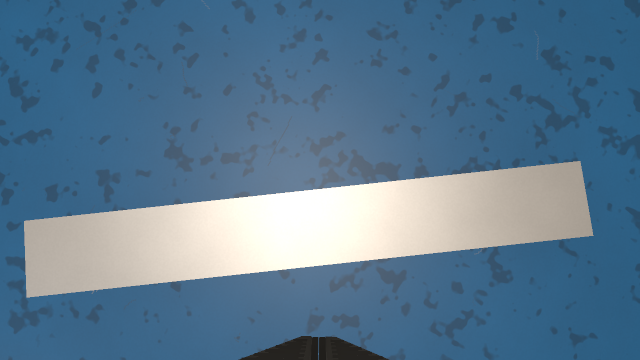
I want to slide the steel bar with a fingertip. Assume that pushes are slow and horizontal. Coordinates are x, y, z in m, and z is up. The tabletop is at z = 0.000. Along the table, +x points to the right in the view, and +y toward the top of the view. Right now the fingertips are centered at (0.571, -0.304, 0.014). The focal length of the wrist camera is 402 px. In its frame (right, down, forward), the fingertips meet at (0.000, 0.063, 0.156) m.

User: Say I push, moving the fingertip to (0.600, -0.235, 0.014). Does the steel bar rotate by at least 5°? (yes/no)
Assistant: yes

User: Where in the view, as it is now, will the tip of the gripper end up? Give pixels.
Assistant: (391, 165)

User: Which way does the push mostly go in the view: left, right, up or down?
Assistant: up

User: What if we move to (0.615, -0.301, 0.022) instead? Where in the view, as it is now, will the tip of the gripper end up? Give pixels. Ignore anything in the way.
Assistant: (437, 338)

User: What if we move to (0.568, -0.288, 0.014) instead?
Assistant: (311, 298)
